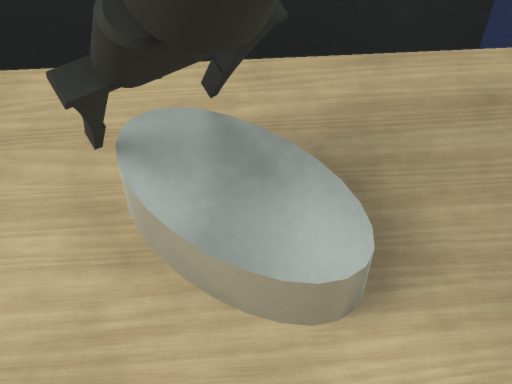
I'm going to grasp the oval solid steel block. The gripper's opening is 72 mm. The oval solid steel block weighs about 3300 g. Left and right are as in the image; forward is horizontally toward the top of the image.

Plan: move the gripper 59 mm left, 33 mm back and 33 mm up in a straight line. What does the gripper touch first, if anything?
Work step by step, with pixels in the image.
Path of the gripper's tip: (153, 113) to (19, 103)
Height above the table: 41 mm to 74 mm
Nothing is in the way.
Answer: Nothing
